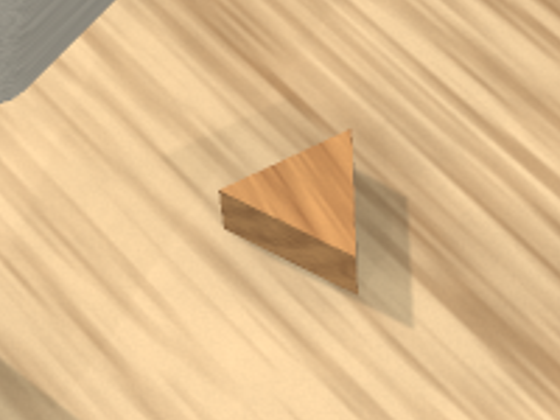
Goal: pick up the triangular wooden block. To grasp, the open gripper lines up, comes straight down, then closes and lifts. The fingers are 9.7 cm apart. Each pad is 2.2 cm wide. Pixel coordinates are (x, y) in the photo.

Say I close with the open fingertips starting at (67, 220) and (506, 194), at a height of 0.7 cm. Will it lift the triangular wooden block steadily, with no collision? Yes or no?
Yes
